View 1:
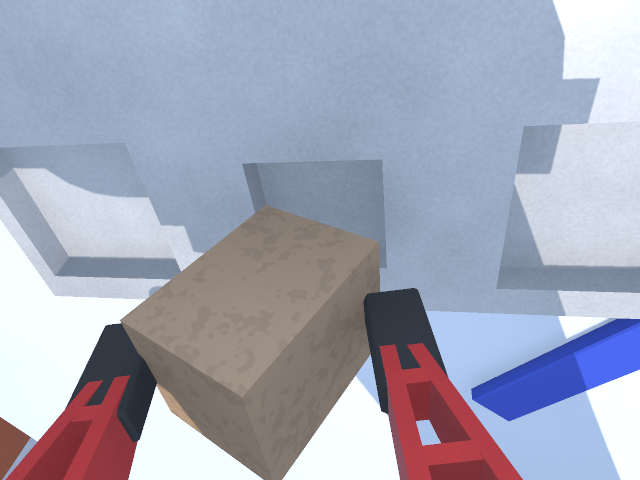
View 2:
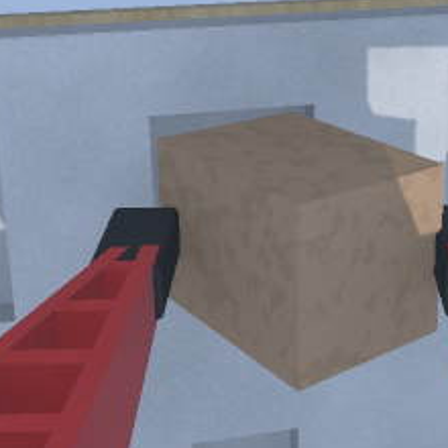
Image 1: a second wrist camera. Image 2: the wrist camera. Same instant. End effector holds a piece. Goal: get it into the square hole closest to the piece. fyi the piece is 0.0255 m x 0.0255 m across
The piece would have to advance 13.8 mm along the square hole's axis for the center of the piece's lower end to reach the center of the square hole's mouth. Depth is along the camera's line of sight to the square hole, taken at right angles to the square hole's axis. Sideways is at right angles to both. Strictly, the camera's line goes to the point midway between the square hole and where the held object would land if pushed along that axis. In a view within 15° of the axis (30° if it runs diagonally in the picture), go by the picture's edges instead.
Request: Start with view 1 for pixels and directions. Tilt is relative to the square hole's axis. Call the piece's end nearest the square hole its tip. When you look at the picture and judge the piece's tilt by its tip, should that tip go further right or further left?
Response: The tip should go further left.
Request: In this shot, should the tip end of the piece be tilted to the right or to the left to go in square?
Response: It should be tilted to the left.
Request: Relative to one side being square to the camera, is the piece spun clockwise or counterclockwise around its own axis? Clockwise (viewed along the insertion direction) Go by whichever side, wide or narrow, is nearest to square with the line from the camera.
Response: counterclockwise
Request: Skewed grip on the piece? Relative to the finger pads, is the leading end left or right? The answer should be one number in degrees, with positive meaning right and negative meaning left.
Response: 38
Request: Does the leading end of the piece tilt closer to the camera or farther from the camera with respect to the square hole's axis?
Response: closer
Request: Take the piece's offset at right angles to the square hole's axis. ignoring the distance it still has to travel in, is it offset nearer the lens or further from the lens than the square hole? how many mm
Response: further from the lens, 2.1 mm
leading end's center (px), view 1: [324, 272]
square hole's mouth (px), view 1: [318, 219]
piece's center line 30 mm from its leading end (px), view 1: [220, 383]
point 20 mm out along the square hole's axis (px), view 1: [301, 282]
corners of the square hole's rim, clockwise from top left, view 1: [241, 163], [382, 159], [386, 268], [269, 265]
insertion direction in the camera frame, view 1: [0.16, -0.64, 0.75]
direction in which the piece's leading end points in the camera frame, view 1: [0.57, -0.55, 0.61]
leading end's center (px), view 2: [229, 199]
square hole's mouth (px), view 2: [236, 189]
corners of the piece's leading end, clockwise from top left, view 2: [156, 138], [292, 110], [292, 252], [163, 293]
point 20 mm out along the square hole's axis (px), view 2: [255, 230]
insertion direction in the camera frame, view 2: [-0.22, -0.23, 0.95]
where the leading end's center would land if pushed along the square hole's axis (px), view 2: [218, 173]
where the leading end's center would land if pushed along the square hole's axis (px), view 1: [334, 230]
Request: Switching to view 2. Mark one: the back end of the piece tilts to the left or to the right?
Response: right
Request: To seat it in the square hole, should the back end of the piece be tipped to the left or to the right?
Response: left
